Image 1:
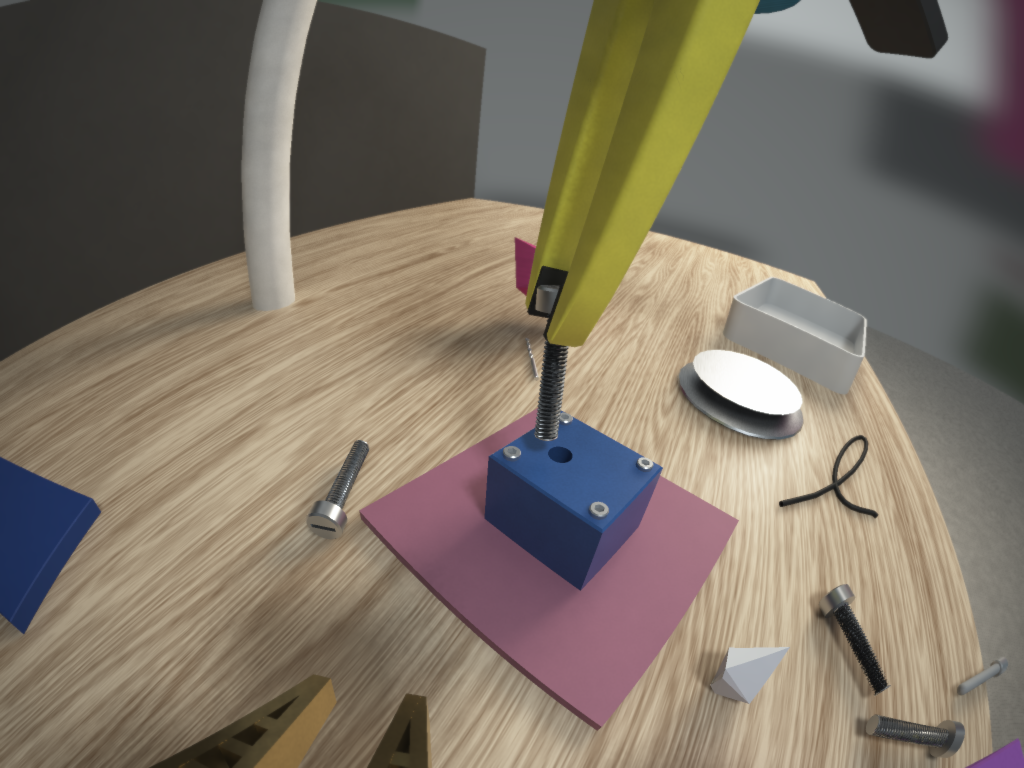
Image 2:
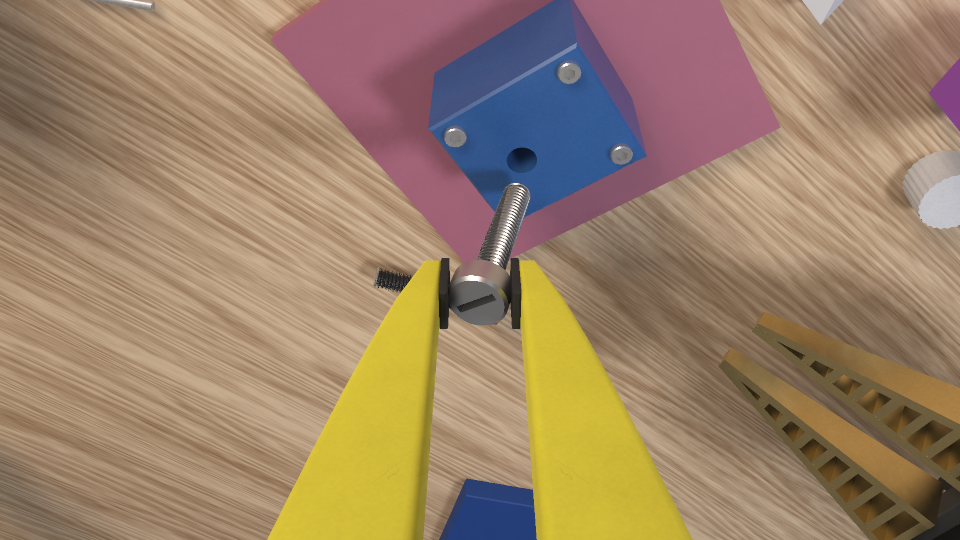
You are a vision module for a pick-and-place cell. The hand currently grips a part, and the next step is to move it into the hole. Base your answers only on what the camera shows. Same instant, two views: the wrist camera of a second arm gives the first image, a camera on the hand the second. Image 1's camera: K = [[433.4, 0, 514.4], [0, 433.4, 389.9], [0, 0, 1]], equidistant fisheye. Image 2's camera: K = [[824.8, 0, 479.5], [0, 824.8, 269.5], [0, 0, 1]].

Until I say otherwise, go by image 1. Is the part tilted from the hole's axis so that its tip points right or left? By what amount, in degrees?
Right, 3°
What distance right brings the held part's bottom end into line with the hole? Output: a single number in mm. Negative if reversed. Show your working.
Tip at (545, 436), hole at (560, 454)
Gap along the axis ≈ 7.9 mm
Pushed straight in, it lands at (542, 454)
Its miss has a component of 17.3 px left
Scale that way ≈ 2.9 px/mm
Offset = 17.3 / 2.9 = 6.0 mm
Answer: 6.0
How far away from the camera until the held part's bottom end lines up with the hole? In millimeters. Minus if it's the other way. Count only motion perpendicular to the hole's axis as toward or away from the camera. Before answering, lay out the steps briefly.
Image 1: tip at (545, 436), hole at (560, 454)
Image 2: tip at (517, 194), hole at (521, 160)
Let g be the gap along the axis, d the offset away from image 1's camera, and s the offset to the right in image 1
s ≈ -6.0 mm
In image 1 it looks 5.0 mm out along the axis: 0.77 g + 0.64 d + 0.02 s = 5.0
In image 2 it looks -1.6 mm across the axis (right is positive): -0.87 d + 0.49 s = -1.6
Solving: g = 7.9 mm, d = -1.5 mm
Answer: 1.5
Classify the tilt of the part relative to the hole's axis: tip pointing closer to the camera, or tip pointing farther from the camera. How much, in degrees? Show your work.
If it were straight, the part would be seen about 52° from end-on
It's seen about 65° from end-on
Its tail end leans 65 - 52 = 13° farther from the camera, so its tip points closer to the camera
Answer: Closer, 13°
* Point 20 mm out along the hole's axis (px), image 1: (569, 407)
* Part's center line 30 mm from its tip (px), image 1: (556, 348)
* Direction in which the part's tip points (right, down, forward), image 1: [-0.08, 0.94, 0.33]
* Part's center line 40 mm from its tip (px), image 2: (484, 280)
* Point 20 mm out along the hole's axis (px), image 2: (523, 202)
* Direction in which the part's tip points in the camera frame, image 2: [0.23, -0.60, 0.77]
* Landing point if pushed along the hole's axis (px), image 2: (517, 178)
